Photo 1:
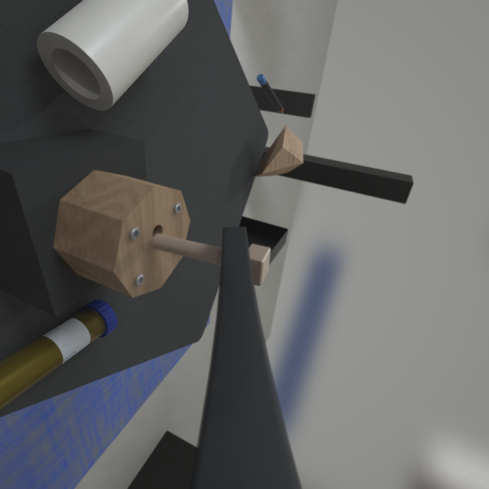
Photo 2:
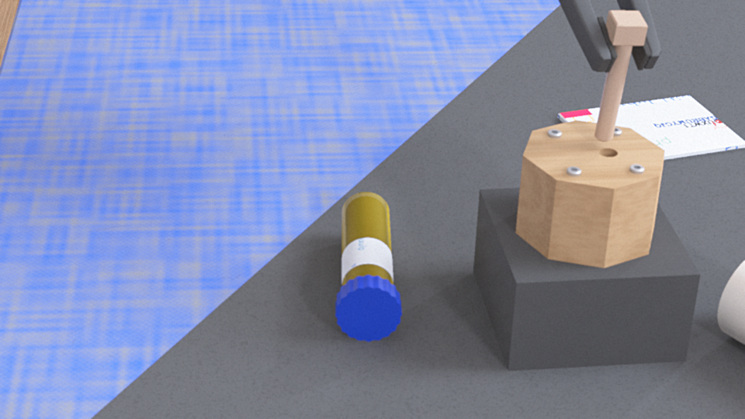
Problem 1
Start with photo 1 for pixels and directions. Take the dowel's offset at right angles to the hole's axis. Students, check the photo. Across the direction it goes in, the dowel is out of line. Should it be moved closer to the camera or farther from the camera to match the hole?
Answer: Farther
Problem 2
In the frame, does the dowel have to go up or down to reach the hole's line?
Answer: It has to go up in the frame.
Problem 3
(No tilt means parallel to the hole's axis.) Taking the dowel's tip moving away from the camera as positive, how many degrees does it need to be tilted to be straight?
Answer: 2.3°
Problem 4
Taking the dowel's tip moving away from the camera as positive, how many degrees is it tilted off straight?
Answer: -2.3°
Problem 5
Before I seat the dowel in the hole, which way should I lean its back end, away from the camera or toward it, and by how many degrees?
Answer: Toward the camera, by 2.3 degrees.
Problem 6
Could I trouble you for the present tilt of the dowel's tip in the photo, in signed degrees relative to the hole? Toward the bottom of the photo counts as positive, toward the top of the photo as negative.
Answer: +5.1°
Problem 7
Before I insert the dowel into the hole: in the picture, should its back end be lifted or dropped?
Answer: Dropped
